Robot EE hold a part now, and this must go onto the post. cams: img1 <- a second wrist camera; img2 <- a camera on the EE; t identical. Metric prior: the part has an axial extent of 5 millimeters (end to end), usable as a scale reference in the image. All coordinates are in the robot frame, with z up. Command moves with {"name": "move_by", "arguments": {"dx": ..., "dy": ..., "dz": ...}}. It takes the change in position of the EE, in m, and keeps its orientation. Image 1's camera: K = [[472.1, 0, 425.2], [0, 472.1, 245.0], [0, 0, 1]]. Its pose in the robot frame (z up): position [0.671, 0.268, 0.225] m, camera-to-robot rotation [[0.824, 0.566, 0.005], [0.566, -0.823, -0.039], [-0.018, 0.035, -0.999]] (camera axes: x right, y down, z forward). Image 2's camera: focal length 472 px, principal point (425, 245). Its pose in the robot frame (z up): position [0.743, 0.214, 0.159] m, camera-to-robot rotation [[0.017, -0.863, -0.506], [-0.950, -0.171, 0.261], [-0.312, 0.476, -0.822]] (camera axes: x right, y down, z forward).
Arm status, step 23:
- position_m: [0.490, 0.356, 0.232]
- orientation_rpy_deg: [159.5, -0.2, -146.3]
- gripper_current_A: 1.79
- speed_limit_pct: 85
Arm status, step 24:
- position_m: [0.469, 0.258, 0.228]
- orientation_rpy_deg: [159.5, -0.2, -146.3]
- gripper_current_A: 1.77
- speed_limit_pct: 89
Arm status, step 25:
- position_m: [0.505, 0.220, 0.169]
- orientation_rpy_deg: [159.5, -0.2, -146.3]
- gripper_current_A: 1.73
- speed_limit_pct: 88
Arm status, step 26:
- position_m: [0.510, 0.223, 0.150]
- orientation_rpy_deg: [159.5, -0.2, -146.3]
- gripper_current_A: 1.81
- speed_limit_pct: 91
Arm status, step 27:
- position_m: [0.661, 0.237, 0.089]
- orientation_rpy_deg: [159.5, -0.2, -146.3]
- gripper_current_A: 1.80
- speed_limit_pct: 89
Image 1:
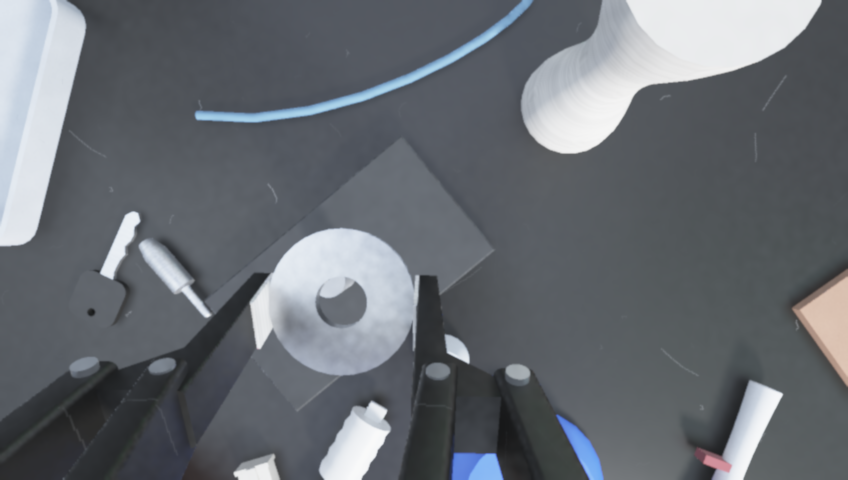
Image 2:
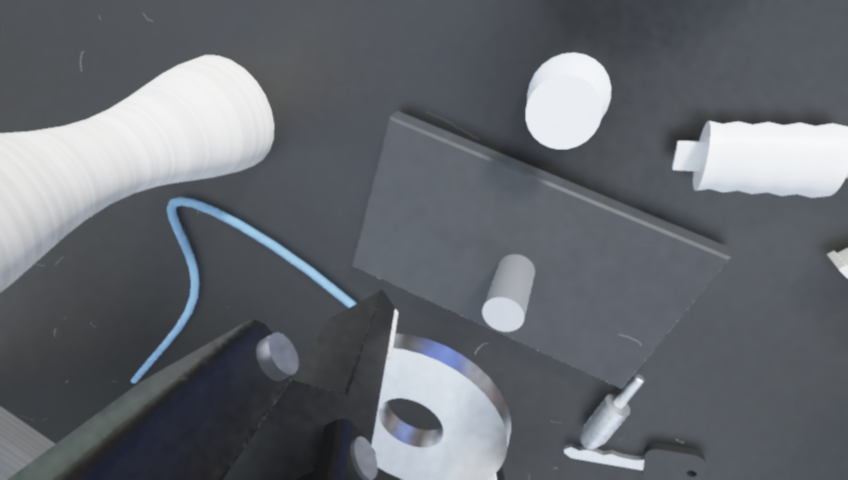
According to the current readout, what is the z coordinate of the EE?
0.089 m
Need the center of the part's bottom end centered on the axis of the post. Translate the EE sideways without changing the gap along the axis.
{"name": "move_by", "arguments": {"dx": -0.014, "dy": -0.010, "dz": 0.000}}
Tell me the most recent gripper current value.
1.80 A
